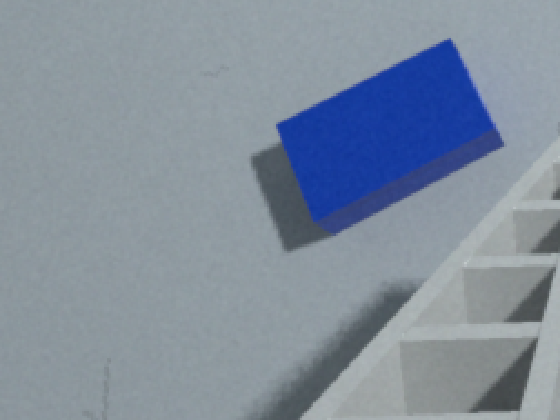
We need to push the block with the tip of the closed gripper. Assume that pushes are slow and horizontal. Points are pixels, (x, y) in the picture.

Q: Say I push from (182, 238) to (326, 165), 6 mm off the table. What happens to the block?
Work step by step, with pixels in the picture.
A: In the picture, it goes mostly right.
The center of mass is at (392, 135).
The push's line passes through the center of mass.
Pushing right, through the center of mass, slides it with almost no turn.
Answer: It slides along with almost no turn.
